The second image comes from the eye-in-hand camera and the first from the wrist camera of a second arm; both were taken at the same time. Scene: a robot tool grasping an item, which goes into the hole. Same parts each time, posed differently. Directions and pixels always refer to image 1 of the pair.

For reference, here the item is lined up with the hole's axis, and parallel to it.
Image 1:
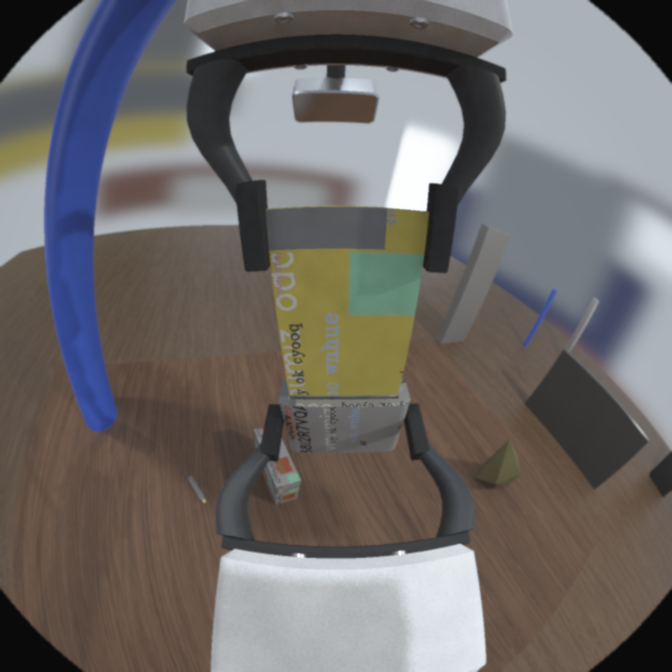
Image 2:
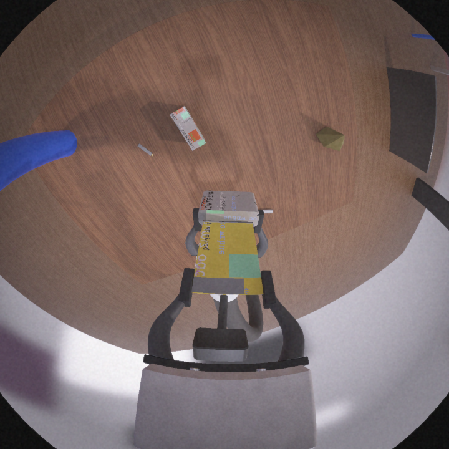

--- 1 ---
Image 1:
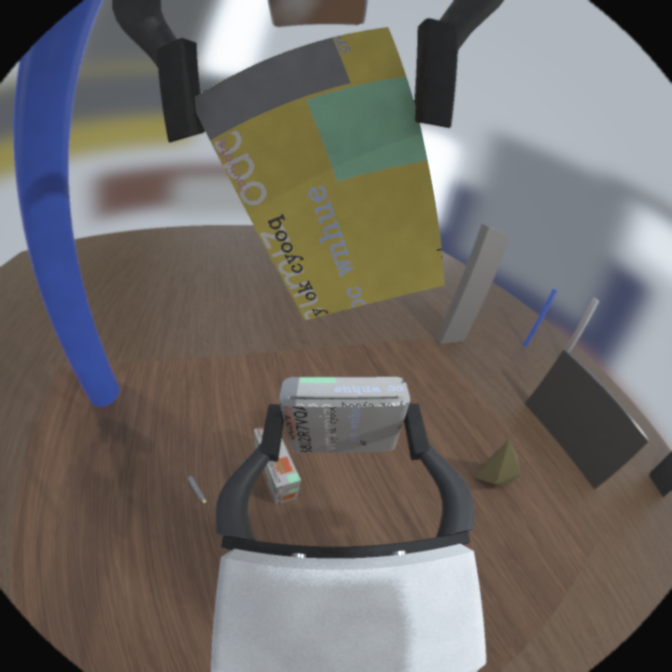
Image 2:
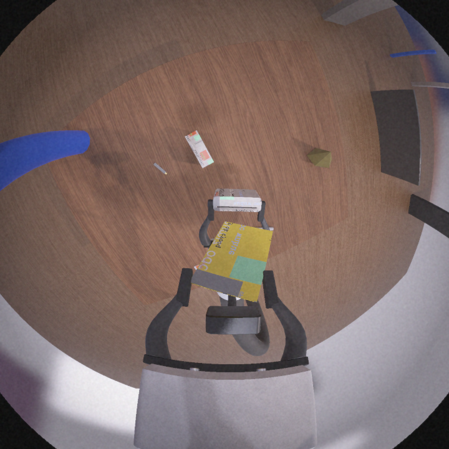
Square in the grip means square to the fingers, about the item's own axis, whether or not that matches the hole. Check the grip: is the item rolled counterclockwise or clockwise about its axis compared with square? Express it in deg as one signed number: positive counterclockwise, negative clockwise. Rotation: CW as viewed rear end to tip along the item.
1.9
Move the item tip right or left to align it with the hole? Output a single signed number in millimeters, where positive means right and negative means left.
-10.0
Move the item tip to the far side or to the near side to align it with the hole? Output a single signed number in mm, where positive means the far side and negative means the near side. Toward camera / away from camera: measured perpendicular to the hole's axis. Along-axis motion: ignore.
1.1
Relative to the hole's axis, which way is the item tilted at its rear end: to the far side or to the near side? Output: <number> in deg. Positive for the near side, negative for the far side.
13.4

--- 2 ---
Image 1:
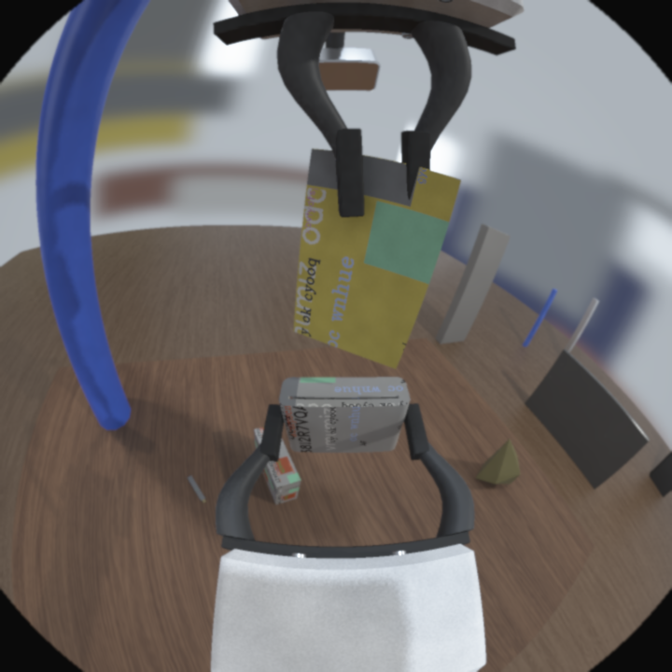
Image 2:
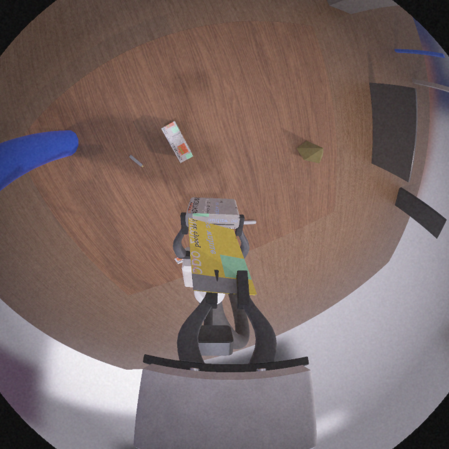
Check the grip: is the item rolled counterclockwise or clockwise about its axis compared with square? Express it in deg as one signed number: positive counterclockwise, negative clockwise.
-24.3
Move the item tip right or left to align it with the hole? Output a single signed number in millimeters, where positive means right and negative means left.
1.0
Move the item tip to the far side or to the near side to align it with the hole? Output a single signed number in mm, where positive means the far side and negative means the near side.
-13.3
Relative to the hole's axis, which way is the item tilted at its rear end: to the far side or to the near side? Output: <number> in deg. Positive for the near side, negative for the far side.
3.5

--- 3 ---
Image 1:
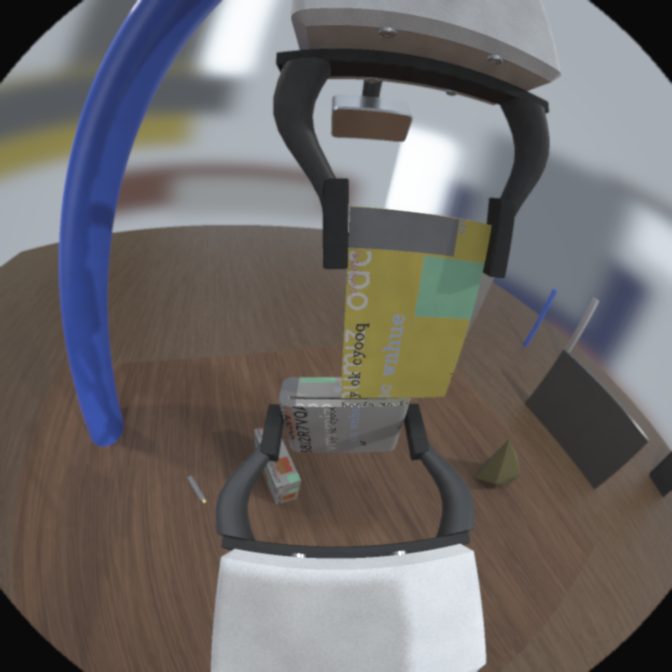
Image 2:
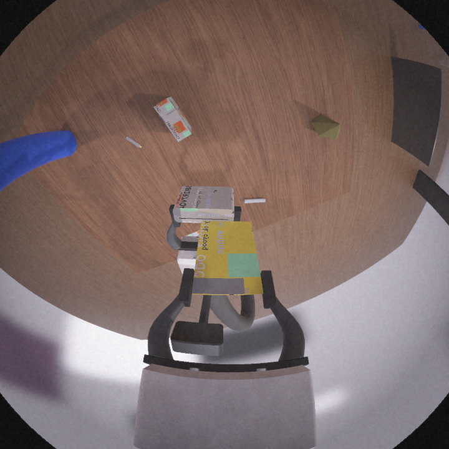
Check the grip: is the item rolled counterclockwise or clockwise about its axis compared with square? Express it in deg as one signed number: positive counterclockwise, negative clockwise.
0.0
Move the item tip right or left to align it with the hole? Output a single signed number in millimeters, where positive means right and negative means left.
-25.1
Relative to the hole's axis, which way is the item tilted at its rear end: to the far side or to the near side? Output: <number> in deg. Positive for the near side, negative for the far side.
-3.5
